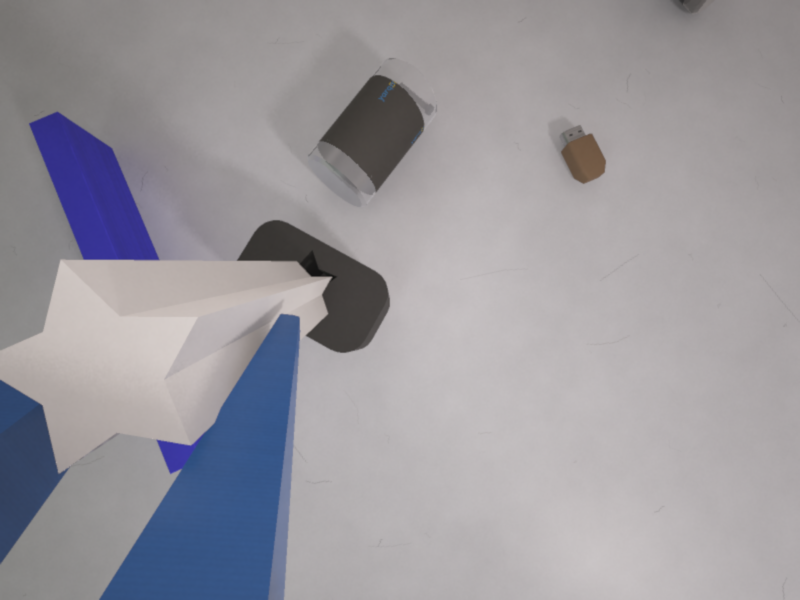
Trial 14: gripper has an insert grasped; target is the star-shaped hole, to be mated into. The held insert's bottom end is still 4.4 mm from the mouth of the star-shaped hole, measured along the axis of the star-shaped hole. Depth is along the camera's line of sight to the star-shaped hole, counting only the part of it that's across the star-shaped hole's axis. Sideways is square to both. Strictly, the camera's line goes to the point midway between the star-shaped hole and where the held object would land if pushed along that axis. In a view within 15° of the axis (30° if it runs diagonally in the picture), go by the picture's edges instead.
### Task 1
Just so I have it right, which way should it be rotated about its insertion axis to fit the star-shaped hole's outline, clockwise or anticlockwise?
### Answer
Clockwise

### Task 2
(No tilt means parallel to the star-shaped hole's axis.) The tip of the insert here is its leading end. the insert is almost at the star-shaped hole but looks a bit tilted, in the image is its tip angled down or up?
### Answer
its tip is angled up.

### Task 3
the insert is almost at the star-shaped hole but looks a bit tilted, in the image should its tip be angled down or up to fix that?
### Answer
its tip should be angled down.

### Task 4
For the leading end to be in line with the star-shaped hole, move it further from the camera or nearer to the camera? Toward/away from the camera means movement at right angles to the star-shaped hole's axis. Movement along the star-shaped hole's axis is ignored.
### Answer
Further

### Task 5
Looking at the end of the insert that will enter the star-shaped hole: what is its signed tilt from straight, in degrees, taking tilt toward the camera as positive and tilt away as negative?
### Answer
-9°

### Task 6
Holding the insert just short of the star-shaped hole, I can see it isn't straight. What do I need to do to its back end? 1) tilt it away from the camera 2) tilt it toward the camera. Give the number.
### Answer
1

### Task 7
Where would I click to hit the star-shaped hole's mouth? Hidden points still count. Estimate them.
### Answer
[305, 280]

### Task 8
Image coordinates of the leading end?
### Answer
[304, 292]

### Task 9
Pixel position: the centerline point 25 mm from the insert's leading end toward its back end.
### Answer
[290, 298]

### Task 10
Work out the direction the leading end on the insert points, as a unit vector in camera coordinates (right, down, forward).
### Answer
[-0.06, -0.12, 0.99]

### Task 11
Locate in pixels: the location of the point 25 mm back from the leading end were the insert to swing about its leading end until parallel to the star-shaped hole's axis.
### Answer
[287, 284]

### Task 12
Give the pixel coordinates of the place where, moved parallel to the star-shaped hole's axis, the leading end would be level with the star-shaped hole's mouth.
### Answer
[306, 293]

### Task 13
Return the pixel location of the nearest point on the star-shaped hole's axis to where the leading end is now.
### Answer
[303, 278]

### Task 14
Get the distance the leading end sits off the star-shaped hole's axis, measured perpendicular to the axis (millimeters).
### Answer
6.6
